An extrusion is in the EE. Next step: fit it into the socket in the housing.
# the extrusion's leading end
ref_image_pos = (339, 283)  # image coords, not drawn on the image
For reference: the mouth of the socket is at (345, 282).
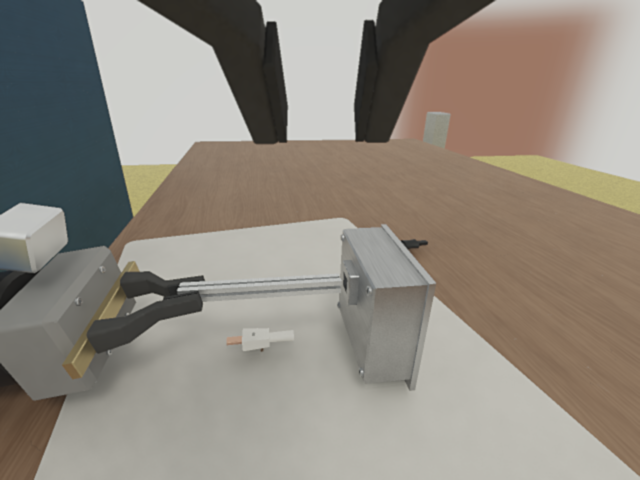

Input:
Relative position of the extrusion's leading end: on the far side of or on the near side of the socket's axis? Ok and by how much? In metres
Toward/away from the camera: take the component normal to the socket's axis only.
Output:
Can't tell exactly from this view: probably between 0.008 m to the near side and 0.007 m to the far side. I'd look again from closer, or from another side.
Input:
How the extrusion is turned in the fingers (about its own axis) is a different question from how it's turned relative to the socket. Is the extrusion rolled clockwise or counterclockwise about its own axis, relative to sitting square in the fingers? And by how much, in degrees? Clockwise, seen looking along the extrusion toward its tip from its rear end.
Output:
Hard to tell from this view: somewhere between 13° clockwise and 21° counterclockwise. I'd look again from closer, or from another side.
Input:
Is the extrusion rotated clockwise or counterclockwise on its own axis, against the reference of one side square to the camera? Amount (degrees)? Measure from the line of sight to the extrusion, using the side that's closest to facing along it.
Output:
Hard to tell from this view: somewhere between 49° clockwise and 15° clockwise. A closer look or another angle would help.
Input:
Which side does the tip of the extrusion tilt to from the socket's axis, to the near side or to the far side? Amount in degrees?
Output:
0°
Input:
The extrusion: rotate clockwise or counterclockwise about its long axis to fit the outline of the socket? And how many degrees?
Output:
Hard to tell from this view: somewhere between 25° clockwise and 9° counterclockwise. I'd look again from closer, or from another side.
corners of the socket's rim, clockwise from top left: (343, 271), (347, 279), (346, 293), (342, 284)
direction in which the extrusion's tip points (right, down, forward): [0.99, -0.04, 0.14]
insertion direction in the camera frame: [0.99, -0.05, 0.14]
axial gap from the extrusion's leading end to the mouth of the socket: 0.004 m
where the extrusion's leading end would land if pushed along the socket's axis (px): (345, 282)
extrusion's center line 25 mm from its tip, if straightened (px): (305, 285)
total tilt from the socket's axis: 0°
